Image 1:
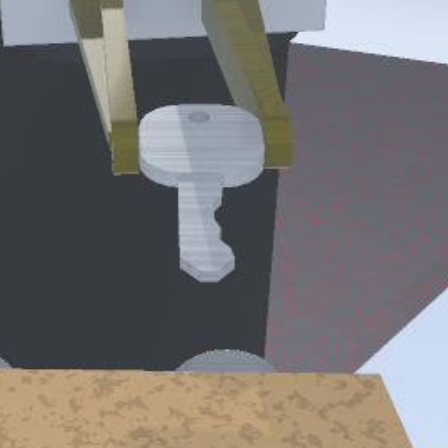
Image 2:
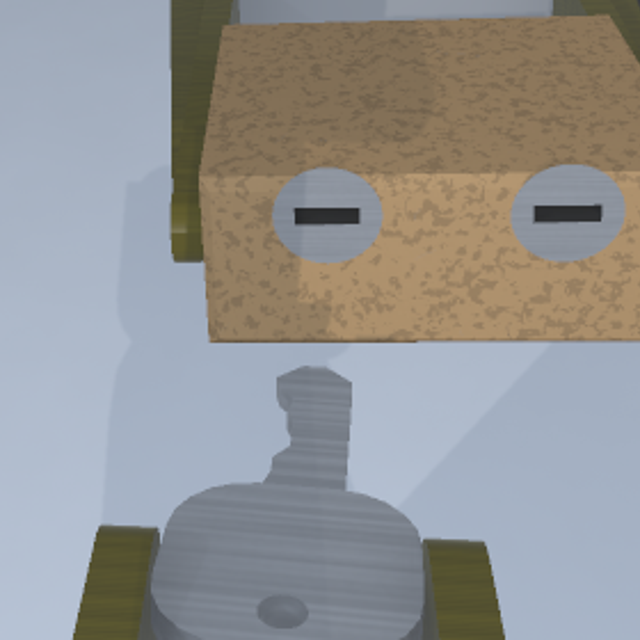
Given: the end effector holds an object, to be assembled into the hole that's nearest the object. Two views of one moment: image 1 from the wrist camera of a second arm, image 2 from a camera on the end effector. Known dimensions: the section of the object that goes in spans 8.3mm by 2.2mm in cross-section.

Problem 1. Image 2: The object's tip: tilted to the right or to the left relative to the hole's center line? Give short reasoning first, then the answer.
Tip at (314, 375)
30 mm back along its center line: (293, 541)
If it were straight, that would be at (317, 586)
The difference has a component of 22.8 px to the left
At about 11.57 px/mm, that's 22.8 / 11.57 = 2.0 mm
Its rear end leans asin(2.0 / 30) = 4° that way, so its tip points to the right
Final answer: right
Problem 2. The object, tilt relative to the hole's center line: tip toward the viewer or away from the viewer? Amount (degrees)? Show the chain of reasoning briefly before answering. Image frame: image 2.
Tip at (314, 375)
30 mm back along its center line: (293, 541)
If it were straight, that would be at (317, 586)
The difference has a component of 41.5 px toward the viewer
At about 8.77 px/mm, that's 41.5 / 8.77 = 4.7 mm
Its rear end leans asin(4.7 / 30) = 9° that way, so its tip points away from the viewer
Final answer: away, 9 deg
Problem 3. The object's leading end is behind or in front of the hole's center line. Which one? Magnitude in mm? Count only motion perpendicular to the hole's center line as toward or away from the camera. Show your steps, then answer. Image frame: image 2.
Image 2: tip at (314, 375), hole at (327, 216)
Image 1: tip at (208, 276), hole at (224, 400)
Let g be the gap along the axis, d the offset away from image 2's camera, and s the offset to the right in image 2
s ≈ -1.9 mm
In image 2 it looks 17.3 mm out along the axis: 0.5 g + 0.87 d + 0.01 s = 17.3
In image 1 it looks 17.5 mm out along the axis: 0.65 g - 0.74 d + 0.16 s = 17.5
Solving: g = 30.3 mm, d = 2.5 mm
Final answer: behind, 2.5 mm
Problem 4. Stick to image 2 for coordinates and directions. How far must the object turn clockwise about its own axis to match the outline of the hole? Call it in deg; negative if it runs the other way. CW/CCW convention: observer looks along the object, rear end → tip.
-2
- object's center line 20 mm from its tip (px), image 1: (203, 194)
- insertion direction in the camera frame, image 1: [-0.07, 0.40, -0.91]
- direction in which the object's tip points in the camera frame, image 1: [-0.13, 0.54, -0.83]
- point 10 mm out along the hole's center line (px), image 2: (328, 256)
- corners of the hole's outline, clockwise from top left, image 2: (294, 208), (360, 207), (360, 224), (294, 224)
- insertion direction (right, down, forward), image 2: [0.08, -0.41, 0.91]
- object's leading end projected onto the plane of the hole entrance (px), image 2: (312, 234)
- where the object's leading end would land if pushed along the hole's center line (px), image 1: (239, 418)
